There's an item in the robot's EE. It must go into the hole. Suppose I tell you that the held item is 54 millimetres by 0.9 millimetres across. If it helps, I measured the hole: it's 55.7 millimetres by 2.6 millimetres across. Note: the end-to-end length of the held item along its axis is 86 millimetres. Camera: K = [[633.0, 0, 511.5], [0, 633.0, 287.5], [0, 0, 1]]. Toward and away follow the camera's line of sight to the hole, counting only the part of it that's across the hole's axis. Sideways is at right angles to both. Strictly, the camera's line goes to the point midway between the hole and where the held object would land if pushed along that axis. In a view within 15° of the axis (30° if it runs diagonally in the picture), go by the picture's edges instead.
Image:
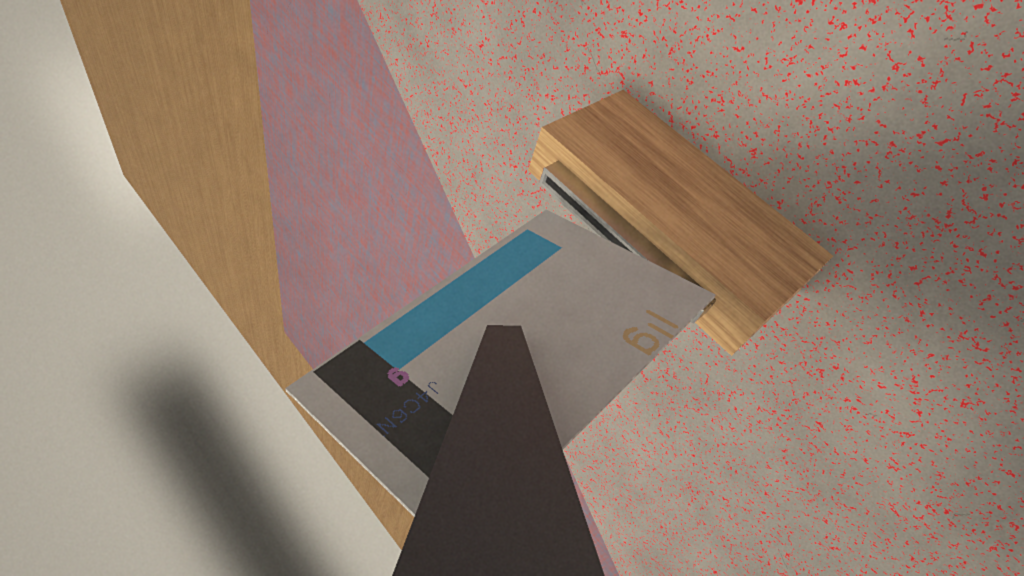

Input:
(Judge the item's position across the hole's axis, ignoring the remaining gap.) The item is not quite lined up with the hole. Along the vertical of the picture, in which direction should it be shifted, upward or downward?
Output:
Upward

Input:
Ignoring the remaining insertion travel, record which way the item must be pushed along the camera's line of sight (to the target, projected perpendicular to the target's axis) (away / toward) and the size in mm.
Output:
Away, 4.3 mm

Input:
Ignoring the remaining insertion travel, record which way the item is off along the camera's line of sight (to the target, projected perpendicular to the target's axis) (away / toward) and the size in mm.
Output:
Toward, 4.3 mm

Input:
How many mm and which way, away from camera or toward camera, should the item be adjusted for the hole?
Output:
4.3 mm away from the camera.

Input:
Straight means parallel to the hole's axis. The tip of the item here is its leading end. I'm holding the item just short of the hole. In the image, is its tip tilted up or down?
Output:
Up

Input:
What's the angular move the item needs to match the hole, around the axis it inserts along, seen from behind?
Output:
18 degrees clockwise

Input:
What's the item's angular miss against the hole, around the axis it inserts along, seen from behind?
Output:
18 degrees counterclockwise
